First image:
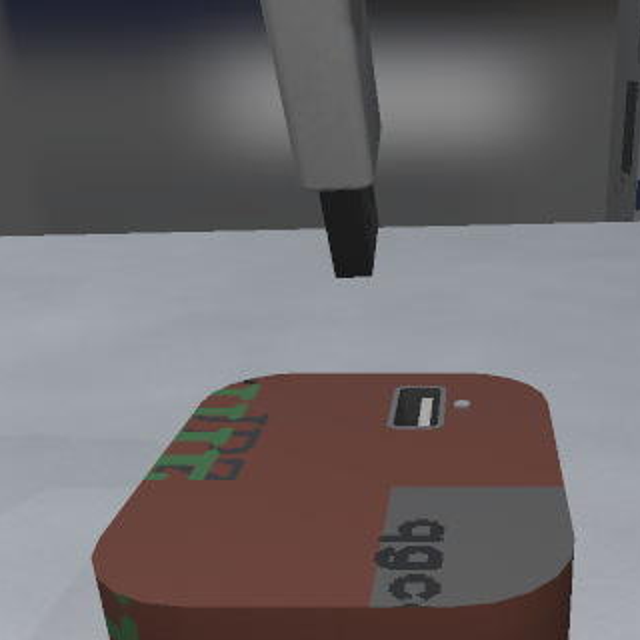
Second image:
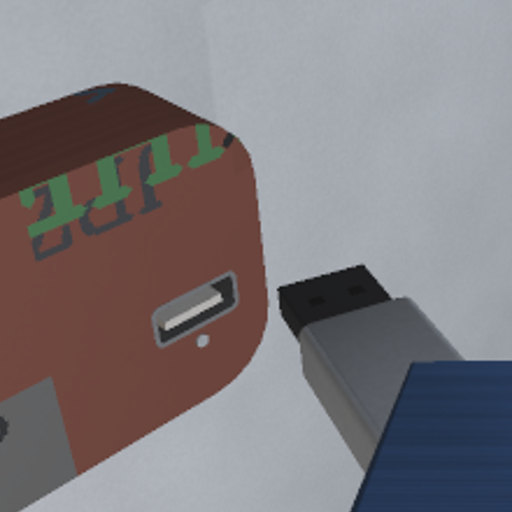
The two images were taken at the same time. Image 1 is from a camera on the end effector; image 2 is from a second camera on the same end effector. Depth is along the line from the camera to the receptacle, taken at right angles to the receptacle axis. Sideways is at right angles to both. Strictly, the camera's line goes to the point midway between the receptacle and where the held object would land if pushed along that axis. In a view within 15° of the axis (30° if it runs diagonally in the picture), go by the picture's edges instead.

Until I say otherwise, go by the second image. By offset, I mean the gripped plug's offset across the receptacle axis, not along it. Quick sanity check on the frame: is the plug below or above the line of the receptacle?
Above
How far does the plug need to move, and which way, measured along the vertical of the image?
11 mm toward the bottom
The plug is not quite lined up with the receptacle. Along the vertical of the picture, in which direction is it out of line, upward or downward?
Upward
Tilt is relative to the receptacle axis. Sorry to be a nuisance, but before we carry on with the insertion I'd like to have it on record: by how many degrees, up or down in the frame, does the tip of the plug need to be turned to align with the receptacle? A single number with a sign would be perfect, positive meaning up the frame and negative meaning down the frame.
-14°
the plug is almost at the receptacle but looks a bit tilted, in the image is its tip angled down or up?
its tip is angled up.
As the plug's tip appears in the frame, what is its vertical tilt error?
Tip tilted up
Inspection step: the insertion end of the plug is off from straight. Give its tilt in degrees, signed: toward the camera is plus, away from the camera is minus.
-16°
